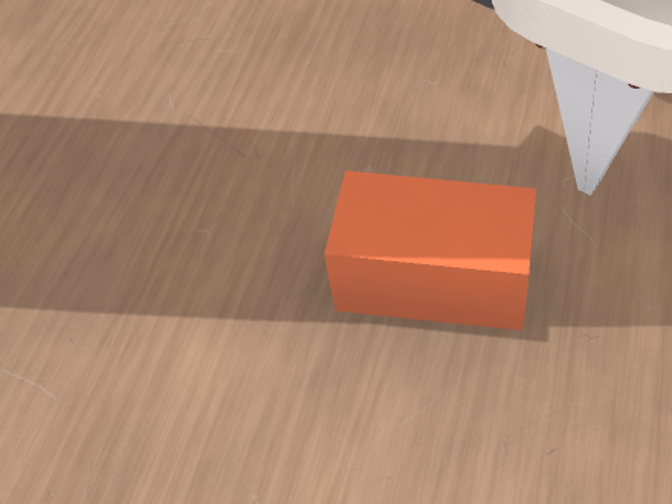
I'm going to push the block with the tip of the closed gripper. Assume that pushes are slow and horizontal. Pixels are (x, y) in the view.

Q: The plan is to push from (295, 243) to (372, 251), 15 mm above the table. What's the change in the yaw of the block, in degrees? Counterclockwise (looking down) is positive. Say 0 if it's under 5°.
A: 0
